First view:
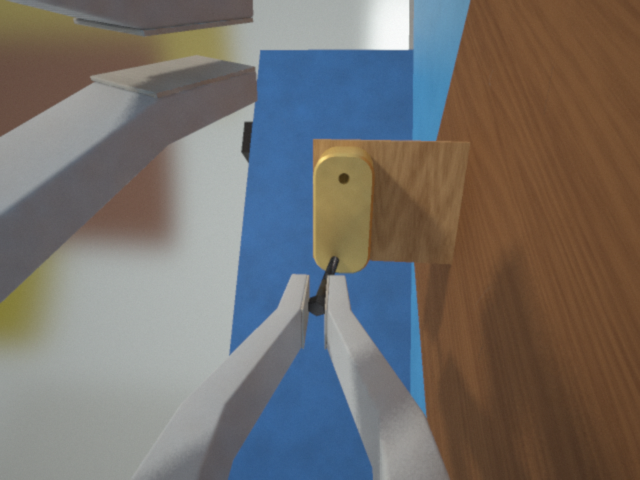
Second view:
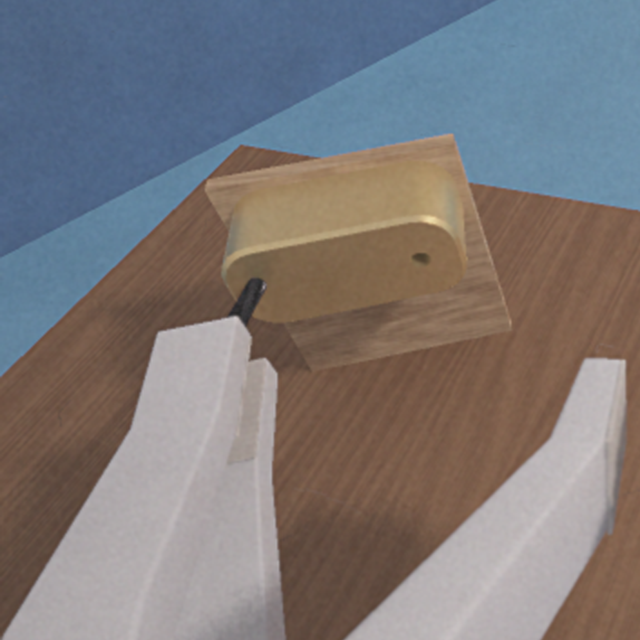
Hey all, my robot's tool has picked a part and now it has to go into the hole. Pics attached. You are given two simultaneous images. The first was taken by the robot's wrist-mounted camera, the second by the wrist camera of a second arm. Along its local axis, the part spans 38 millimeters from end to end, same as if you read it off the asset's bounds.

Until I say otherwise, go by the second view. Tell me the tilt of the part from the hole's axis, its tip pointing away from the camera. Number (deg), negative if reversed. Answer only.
4
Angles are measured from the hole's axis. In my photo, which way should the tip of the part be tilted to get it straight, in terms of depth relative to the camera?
Toward the camera
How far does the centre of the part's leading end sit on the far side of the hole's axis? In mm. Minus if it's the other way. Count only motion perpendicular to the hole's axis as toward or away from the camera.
12.3
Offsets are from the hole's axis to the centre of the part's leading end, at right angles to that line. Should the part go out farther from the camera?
No
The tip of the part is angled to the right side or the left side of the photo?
It is angled to the right side.
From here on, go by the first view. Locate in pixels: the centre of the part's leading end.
(334, 259)
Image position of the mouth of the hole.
(344, 178)
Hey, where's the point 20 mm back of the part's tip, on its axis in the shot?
(325, 283)
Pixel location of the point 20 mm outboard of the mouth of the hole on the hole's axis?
(342, 189)
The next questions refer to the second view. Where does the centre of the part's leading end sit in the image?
(257, 284)
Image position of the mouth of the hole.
(420, 259)
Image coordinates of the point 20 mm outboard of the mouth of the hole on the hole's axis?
(421, 313)
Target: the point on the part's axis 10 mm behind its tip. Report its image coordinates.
(244, 308)
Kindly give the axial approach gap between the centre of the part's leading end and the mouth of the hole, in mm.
0.7
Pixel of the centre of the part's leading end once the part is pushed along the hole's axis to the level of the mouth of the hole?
(257, 282)
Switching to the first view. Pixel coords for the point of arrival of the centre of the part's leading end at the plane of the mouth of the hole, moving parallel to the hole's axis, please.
(334, 259)
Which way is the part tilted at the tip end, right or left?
Right
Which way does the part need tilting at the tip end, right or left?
Left
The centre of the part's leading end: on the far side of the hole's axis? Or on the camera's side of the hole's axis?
far side
